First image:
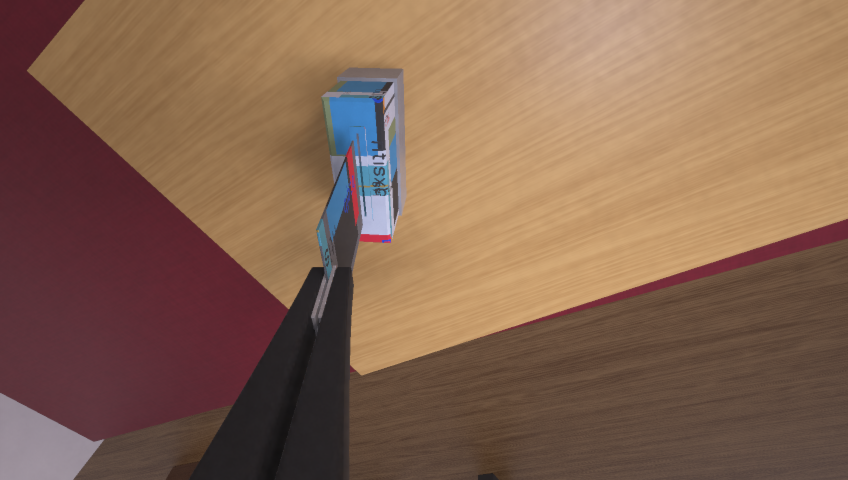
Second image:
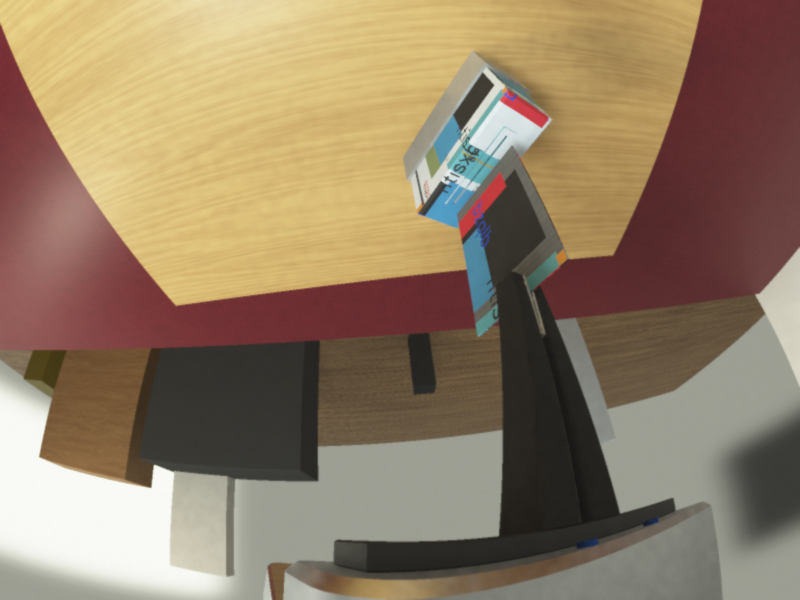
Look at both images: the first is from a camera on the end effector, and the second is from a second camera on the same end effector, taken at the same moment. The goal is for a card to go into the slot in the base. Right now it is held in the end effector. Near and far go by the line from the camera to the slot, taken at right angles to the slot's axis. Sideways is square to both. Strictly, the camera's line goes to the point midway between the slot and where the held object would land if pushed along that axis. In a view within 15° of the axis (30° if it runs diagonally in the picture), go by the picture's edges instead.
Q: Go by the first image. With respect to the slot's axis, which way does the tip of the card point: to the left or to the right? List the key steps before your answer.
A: Tip at (357, 185)
50 mm back along its center line: (343, 234)
If it were straight, that would be at (333, 234)
The difference has a component of 9.4 px to the right
At about 2.19 px/mm, that's 9.4 / 2.19 = 4.3 mm
Its back end leans asin(4.3 / 50) = 5° that way, so its tip points to the left
Answer: left
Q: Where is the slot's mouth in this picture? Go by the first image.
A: (361, 178)
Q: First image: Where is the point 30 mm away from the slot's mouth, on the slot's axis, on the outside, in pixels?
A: (349, 202)
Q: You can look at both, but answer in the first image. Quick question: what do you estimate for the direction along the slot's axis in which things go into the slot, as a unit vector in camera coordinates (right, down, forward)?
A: [0.08, -0.58, 0.81]
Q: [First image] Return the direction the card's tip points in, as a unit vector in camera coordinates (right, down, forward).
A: [-0.02, -0.58, 0.81]
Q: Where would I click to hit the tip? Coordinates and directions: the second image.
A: (483, 181)
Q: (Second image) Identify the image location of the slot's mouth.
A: (479, 171)
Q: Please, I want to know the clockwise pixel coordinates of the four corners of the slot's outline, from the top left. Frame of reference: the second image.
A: (504, 136), (506, 137), (455, 203), (453, 202)
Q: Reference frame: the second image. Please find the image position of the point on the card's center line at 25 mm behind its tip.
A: (492, 207)
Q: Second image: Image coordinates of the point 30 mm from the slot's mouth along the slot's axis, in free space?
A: (493, 203)
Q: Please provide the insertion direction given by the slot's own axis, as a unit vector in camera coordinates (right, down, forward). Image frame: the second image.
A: [-0.08, -0.80, 0.59]
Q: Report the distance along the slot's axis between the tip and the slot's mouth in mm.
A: 10.2 mm
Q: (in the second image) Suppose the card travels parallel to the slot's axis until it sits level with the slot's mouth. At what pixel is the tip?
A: (479, 171)
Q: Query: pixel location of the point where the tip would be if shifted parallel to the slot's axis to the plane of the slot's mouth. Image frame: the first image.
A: (361, 177)
